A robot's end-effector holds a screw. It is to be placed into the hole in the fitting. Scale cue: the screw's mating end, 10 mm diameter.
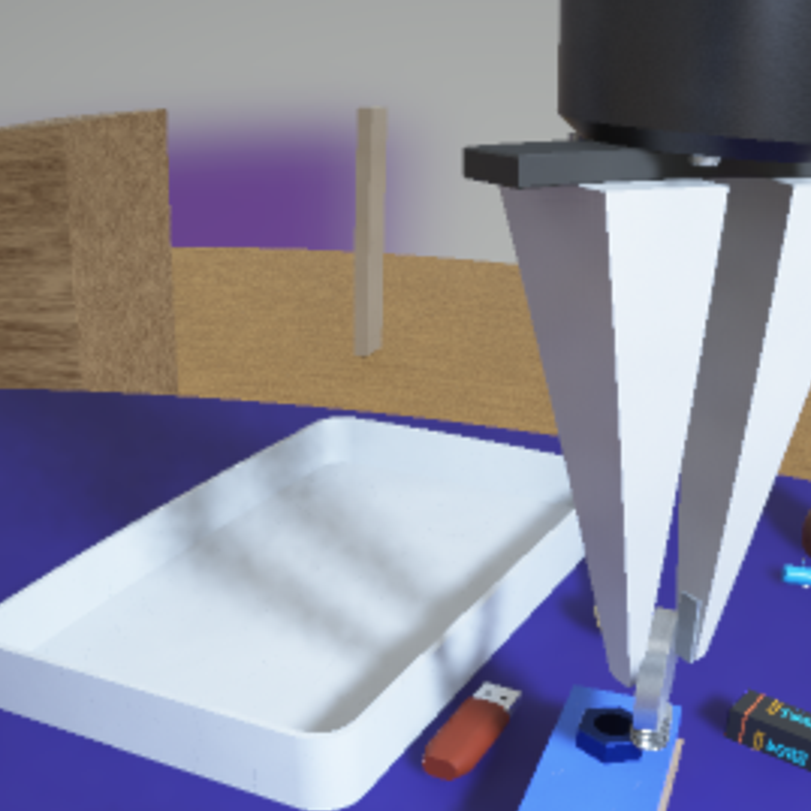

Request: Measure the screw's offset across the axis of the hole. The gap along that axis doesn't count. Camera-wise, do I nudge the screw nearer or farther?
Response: farther
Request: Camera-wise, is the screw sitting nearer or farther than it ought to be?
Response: nearer
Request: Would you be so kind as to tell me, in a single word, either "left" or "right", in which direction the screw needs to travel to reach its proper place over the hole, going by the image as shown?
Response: left
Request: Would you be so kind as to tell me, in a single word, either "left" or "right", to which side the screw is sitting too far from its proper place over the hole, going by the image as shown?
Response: right
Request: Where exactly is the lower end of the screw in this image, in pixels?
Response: (649, 740)
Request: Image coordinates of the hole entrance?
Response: (613, 724)
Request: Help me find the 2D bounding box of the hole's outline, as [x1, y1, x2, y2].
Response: [593, 713, 633, 736]
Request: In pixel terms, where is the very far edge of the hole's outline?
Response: (615, 713)
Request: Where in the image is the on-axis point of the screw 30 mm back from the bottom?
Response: (661, 641)
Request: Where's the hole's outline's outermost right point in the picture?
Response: (633, 727)
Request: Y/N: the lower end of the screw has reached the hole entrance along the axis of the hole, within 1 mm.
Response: Yes
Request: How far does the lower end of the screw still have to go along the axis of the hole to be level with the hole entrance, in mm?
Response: 0.5 mm
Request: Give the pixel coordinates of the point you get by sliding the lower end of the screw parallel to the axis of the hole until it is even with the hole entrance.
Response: (649, 742)
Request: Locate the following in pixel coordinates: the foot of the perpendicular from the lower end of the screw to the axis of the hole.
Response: (613, 723)
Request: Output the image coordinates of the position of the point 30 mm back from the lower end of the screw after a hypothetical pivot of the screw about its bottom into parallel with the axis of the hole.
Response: (666, 638)
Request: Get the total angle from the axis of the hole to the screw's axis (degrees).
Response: 4°
